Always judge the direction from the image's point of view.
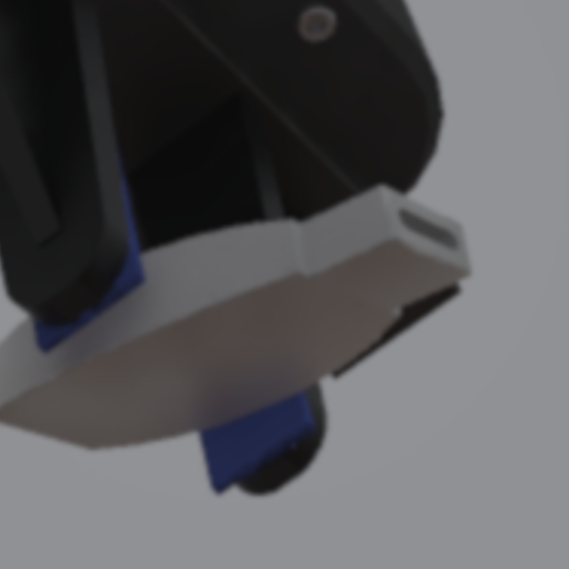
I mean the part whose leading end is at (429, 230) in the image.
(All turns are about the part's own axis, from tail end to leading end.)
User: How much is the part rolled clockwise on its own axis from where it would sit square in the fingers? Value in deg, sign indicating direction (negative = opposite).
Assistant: -19.8
